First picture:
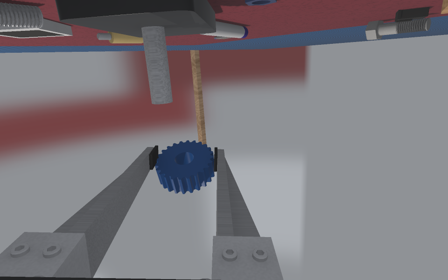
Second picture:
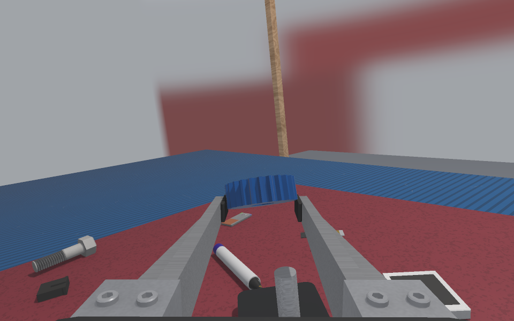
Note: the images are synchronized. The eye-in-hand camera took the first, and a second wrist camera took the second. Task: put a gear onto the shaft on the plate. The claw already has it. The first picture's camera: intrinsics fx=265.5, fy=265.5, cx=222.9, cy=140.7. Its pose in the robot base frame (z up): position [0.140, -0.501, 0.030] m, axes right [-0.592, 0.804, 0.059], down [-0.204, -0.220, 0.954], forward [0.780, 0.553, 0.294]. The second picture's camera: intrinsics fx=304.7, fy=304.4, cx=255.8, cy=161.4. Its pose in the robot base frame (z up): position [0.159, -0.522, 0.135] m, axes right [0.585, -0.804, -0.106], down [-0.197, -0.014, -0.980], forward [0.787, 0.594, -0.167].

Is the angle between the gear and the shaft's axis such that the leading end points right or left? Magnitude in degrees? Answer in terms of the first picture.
Left, 6 deg
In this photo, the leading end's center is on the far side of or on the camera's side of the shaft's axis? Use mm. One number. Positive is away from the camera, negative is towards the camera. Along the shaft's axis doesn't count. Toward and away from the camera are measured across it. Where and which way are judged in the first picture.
3.5
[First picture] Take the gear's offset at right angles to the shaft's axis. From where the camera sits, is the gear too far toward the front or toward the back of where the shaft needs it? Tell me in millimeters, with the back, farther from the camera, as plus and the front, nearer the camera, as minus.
+3.5 mm
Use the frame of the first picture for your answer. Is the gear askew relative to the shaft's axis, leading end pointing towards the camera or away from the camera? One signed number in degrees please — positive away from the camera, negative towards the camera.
-20
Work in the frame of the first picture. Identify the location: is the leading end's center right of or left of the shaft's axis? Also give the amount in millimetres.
Right, 8.8 mm
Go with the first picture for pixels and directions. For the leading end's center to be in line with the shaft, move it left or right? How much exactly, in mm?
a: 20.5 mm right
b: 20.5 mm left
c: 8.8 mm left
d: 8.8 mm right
c
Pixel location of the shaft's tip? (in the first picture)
(162, 102)
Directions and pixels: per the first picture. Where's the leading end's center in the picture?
(184, 158)
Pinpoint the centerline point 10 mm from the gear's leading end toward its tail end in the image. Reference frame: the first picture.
(186, 169)
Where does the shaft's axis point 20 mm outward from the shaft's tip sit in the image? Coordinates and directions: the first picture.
(166, 136)
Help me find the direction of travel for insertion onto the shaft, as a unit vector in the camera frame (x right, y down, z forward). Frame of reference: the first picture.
[-0.06, -0.95, -0.29]
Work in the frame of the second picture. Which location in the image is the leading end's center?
(262, 204)
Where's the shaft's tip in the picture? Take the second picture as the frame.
(285, 272)
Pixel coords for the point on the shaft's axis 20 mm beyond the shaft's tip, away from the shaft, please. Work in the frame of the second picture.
(281, 236)
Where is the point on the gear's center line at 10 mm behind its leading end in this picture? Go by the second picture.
(260, 185)
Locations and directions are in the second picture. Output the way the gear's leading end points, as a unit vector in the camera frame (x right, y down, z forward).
[0.13, 0.97, -0.19]
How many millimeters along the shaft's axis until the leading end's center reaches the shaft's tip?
36.0 mm
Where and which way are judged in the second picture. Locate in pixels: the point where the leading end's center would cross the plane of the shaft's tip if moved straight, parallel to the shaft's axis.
(269, 268)
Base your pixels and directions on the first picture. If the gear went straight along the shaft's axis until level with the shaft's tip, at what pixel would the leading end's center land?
(177, 100)
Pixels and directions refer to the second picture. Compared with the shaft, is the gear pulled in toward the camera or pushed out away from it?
Pushed out
